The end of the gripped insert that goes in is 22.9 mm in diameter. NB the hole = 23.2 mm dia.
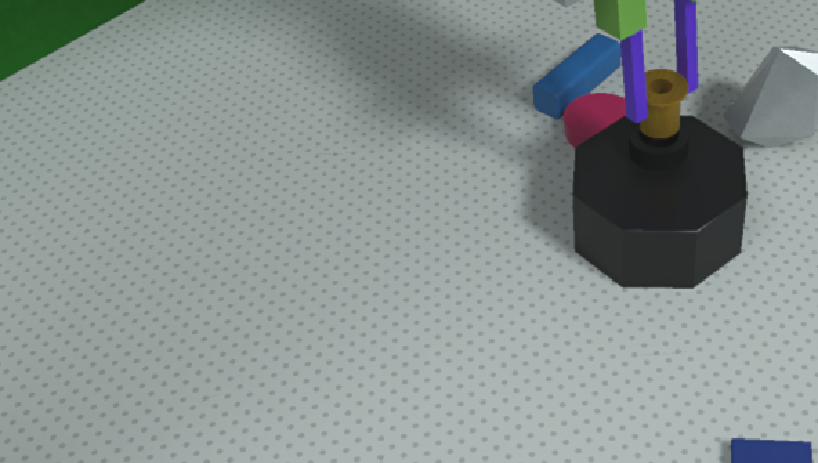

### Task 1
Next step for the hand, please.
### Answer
It's lined up and straight, so guide it straight in.
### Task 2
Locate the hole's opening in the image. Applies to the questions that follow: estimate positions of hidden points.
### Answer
(659, 134)
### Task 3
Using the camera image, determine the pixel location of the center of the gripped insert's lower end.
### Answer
(659, 125)
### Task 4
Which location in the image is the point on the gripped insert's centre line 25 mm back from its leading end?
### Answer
(660, 90)
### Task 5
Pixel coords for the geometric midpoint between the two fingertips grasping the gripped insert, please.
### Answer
(662, 103)
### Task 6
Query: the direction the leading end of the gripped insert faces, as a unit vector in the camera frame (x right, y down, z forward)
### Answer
[0.04, 0.65, 0.76]
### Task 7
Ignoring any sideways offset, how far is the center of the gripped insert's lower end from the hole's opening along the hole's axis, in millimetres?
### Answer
6.5 mm
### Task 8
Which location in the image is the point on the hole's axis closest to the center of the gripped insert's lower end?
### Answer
(659, 125)
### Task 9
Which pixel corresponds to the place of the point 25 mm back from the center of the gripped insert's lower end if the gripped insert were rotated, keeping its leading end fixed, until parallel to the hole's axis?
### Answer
(660, 90)
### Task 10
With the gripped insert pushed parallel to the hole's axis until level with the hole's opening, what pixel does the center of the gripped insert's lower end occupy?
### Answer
(659, 134)
